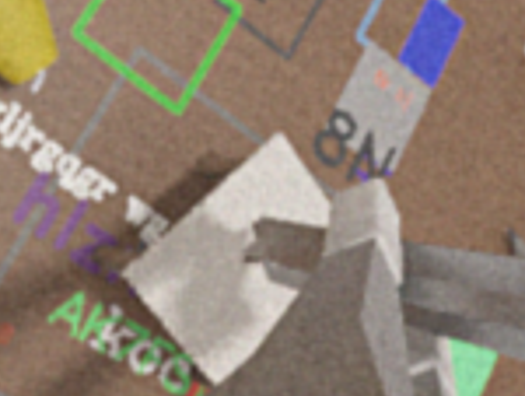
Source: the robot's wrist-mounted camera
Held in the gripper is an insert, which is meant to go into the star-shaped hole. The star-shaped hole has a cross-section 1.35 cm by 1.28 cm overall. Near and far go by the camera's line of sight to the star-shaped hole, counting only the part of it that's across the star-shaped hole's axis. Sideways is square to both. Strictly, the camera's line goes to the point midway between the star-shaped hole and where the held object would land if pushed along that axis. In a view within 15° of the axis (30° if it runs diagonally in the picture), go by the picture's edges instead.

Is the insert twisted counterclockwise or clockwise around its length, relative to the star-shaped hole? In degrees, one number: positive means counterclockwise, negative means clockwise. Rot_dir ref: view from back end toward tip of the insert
-13
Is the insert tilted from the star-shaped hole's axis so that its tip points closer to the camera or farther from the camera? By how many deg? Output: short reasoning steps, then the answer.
If it were straight, the insert would be seen about 32° from end-on
It's seen about 24° from end-on
Its back end leans 32 - 24 = 8° closer to the camera, so its tip points farther from the camera
Final answer: Farther, 8°
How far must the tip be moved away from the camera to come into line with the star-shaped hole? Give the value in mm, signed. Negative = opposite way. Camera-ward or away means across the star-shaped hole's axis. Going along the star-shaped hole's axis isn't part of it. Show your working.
Tip at [273, 246], star-shaped hole at [271, 247]
Gap along the axis ≈ 16.4 mm
Pushed straight in, it lands at [227, 236]
Its miss has a component of 45.7 px closer to the camera
Scale that way ≈ 4.63 px/mm
Offset = 45.7 / 4.63 = 9.9 mm
Final answer: +9.9
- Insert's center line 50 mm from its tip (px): [431, 284]
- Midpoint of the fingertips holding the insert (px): [389, 262]
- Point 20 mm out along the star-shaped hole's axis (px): [331, 258]
